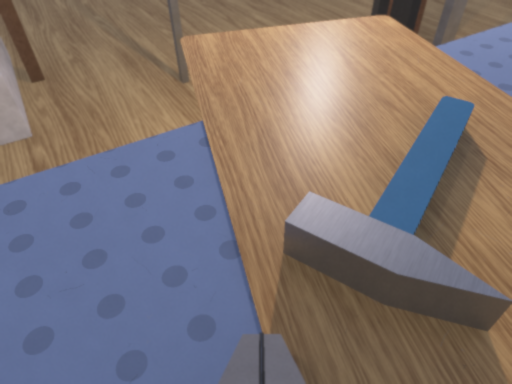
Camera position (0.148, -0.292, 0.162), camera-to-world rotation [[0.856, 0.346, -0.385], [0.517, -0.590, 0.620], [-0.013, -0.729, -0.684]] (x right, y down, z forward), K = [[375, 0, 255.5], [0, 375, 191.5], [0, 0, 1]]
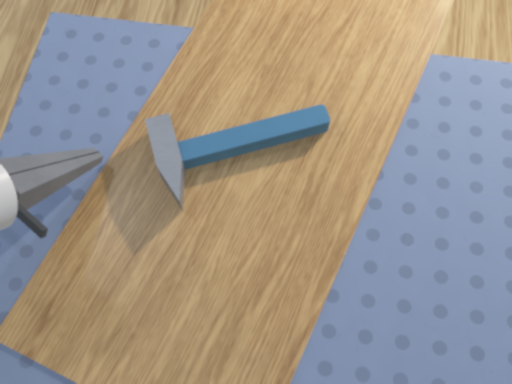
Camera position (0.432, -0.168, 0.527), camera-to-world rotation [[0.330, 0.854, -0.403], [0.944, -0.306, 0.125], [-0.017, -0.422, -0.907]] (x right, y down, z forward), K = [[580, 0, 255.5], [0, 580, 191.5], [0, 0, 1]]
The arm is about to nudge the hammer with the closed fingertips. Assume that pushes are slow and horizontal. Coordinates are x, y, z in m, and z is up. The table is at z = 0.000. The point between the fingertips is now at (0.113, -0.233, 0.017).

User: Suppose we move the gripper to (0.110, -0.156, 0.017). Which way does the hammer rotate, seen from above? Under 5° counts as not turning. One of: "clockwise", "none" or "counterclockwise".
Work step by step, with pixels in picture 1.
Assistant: The push goes from (261, 341) to (331, 216).
In picture 1, it goes mostly up.
The center of mass is at (374, 244). Projected to the push's height, it's at (375, 239).
The push's line passes left of the center of mass.
Pushing up, left of the center of mass, turns it clockwise.
Answer: clockwise

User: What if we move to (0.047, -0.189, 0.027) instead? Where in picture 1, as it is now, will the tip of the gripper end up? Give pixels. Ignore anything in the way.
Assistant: (196, 198)

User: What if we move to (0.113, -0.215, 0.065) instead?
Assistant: (290, 232)
